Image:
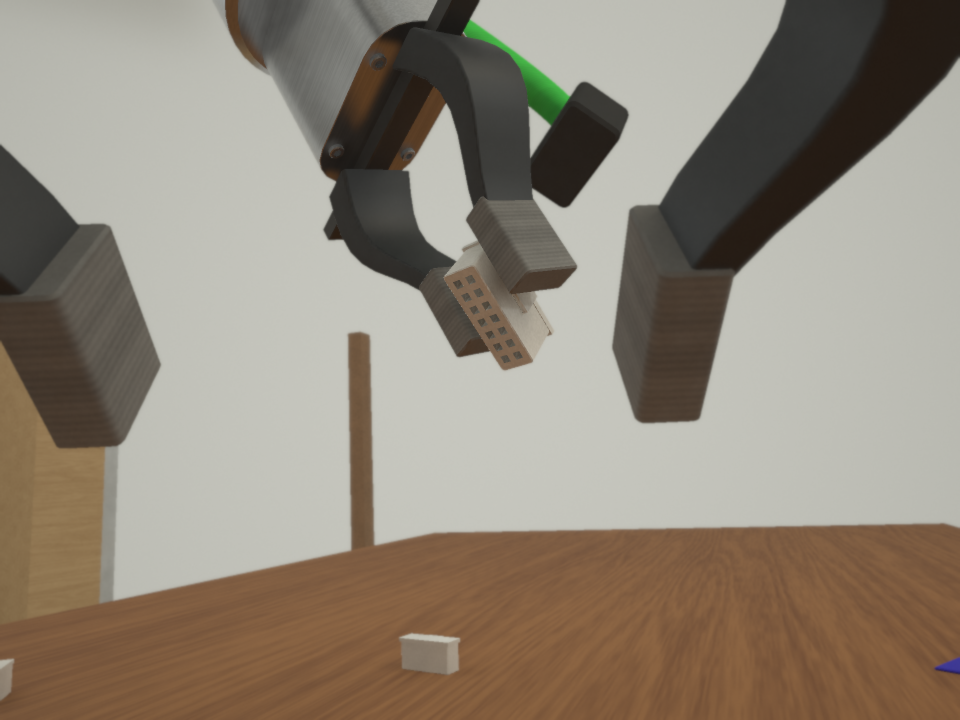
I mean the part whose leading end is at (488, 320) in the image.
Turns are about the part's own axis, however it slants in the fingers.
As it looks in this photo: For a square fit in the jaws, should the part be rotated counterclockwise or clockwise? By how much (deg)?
25.3° counterclockwise
